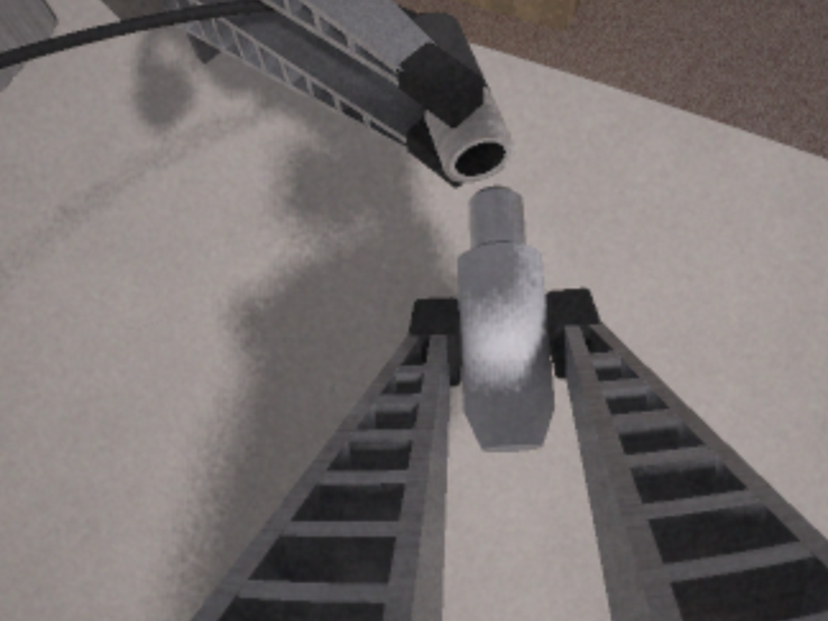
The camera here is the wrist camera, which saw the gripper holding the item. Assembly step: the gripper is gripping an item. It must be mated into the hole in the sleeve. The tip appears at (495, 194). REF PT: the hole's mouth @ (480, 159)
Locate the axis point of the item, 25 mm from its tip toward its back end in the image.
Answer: (503, 313)
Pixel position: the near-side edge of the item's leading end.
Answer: (491, 186)
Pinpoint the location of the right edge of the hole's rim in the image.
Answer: (504, 149)
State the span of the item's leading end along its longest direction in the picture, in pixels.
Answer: 38 px
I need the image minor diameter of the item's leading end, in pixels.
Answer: 17 px
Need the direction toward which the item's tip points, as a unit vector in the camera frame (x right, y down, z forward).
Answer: [-0.05, -0.87, 0.49]
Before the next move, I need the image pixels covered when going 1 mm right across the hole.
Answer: 4.6
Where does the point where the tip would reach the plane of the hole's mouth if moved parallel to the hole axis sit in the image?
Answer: (474, 144)
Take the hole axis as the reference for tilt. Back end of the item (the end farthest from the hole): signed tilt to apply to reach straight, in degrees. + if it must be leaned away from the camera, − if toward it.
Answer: -4.1°
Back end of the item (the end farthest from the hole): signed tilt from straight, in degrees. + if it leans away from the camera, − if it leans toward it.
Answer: 4.1°
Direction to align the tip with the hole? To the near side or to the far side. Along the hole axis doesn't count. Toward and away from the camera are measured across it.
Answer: Far side
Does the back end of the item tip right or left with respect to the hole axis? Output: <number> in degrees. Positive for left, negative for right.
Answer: 16.5
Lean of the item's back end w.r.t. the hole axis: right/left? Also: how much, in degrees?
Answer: Left, 16.5°
